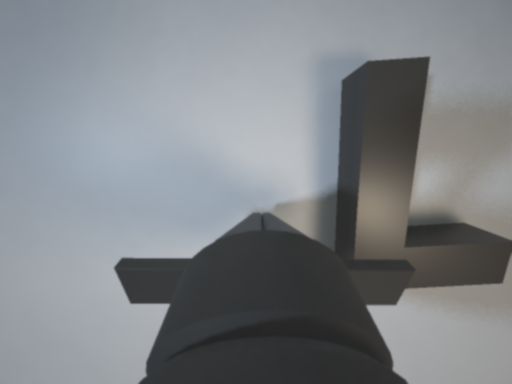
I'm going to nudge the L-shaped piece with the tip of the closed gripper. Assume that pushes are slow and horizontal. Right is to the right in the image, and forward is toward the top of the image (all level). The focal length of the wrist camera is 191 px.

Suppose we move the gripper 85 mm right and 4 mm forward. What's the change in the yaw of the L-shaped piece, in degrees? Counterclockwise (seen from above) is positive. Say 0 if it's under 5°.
0

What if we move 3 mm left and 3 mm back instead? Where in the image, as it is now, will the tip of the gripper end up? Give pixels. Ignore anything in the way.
(256, 223)

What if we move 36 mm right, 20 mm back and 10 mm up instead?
(320, 255)

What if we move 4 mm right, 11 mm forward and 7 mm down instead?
(266, 200)

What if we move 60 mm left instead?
(166, 219)

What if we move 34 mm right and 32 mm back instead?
(312, 263)
